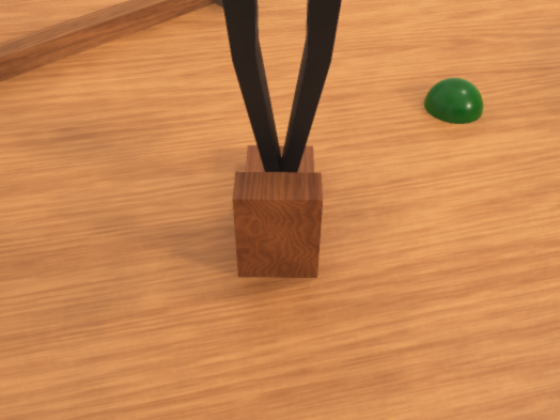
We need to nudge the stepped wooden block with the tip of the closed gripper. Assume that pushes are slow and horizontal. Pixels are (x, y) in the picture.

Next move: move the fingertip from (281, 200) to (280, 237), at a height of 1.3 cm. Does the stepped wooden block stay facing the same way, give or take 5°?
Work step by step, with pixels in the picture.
In the picture, it goes mostly down.
The center of mass is at (278, 210).
The push's line passes through the center of mass.
Pushing down, through the center of mass, slides it with almost no turn.
Answer: Yes
